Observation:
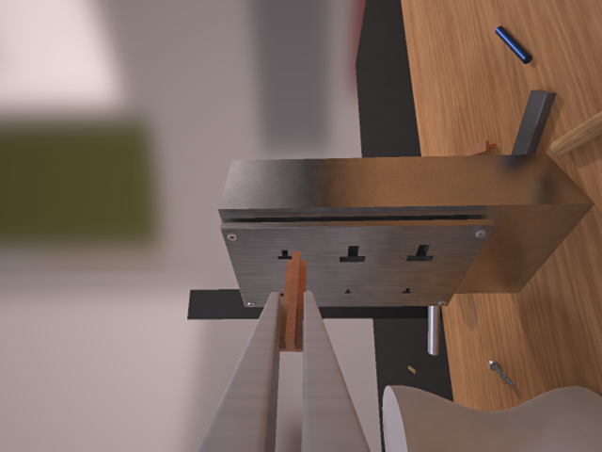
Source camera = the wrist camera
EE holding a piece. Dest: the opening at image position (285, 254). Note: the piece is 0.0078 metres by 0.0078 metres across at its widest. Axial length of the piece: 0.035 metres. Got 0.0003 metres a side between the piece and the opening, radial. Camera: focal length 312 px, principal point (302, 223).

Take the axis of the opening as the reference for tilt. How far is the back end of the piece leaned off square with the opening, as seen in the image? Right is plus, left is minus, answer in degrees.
-2°

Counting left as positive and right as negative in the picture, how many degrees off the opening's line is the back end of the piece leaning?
2°

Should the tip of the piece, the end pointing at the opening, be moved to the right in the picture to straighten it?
No

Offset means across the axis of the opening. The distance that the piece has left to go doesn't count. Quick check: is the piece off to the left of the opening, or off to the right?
It's off to the right.

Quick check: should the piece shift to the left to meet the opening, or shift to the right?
It should shift to the left.

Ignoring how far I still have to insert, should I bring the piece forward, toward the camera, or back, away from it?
I should bring it back.
